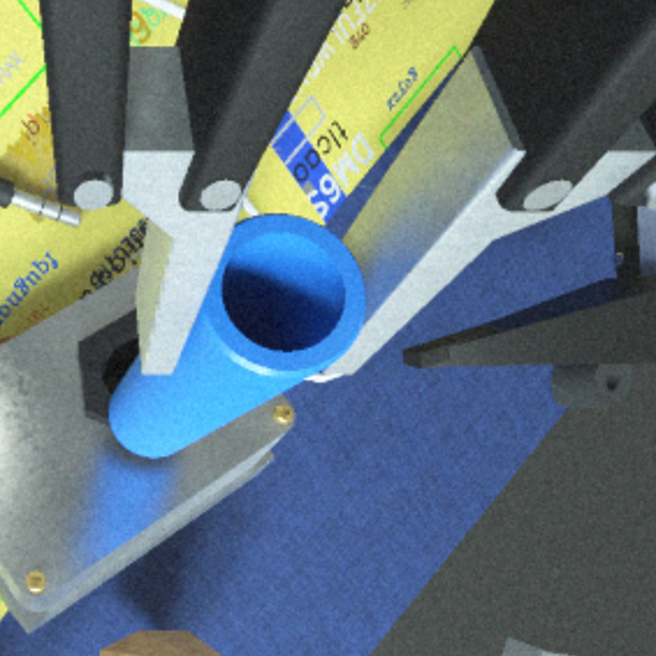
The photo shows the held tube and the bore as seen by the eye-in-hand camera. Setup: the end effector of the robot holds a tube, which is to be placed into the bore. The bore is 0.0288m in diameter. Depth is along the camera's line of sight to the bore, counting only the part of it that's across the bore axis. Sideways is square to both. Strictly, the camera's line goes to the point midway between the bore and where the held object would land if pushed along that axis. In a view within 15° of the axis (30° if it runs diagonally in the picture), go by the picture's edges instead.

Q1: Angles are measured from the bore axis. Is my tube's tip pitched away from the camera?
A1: Yes.
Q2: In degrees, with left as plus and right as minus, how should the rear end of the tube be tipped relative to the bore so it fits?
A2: +6°
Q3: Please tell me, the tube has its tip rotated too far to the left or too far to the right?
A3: Too far to the left.
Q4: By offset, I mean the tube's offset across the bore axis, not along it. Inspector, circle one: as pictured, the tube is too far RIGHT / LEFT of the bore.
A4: Right
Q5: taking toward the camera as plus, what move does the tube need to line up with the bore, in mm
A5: -17.5 mm
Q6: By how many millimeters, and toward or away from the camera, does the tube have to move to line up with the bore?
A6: 17.5 mm away from the camera.
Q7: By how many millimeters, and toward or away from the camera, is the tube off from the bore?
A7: 17.5 mm toward the camera.
